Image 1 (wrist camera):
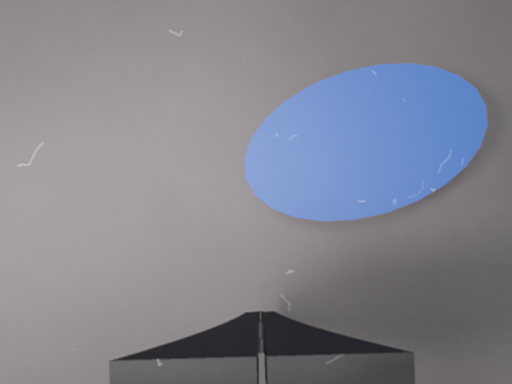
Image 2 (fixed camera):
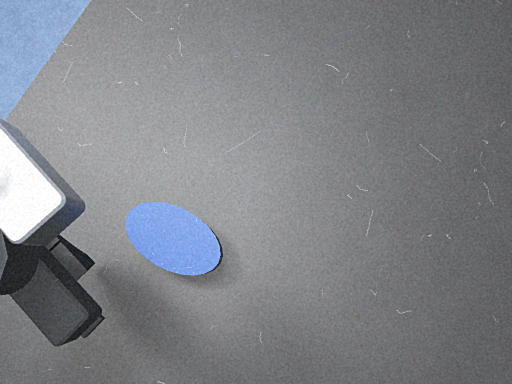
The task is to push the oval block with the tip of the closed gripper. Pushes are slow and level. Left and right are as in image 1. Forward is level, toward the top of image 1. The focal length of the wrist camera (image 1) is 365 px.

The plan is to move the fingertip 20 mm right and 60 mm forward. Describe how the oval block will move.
It slides, and turns clockwise by about 10° (seen from above).
